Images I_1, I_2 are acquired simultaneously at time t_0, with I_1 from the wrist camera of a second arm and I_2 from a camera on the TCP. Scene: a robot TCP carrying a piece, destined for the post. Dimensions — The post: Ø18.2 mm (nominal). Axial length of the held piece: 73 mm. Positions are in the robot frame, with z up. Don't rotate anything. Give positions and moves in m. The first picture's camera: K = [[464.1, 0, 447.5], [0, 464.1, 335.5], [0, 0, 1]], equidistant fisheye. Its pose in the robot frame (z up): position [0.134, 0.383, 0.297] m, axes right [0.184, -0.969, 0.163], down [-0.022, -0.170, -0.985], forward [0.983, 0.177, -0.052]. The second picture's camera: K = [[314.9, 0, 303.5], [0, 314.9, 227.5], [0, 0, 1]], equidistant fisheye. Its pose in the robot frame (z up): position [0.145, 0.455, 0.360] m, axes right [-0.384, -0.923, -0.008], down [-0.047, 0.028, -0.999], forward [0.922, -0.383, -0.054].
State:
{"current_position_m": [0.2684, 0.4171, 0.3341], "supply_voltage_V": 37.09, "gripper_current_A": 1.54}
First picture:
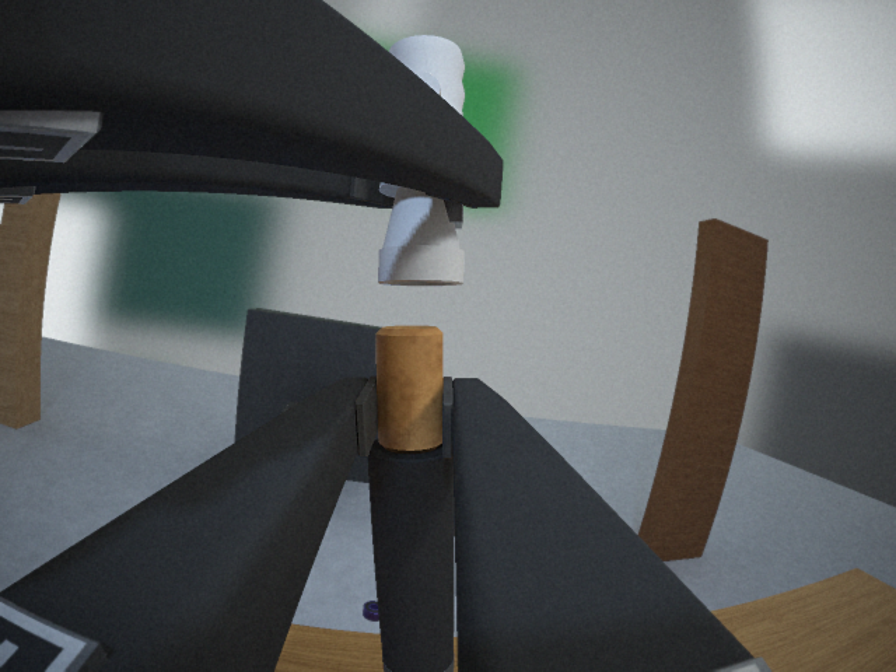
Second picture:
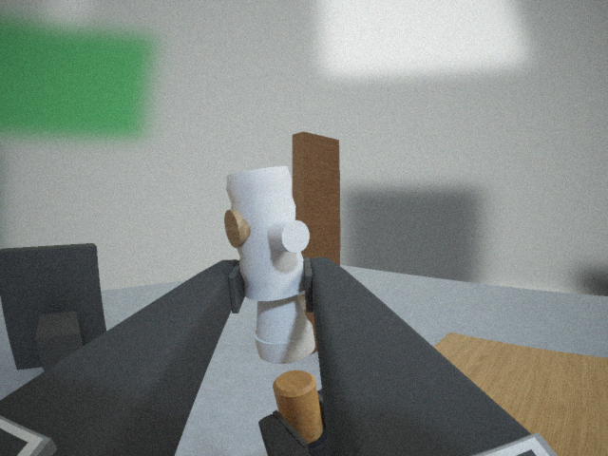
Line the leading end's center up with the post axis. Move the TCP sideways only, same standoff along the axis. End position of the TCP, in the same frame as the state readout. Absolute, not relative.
[0.2614, 0.4185, 0.3334]
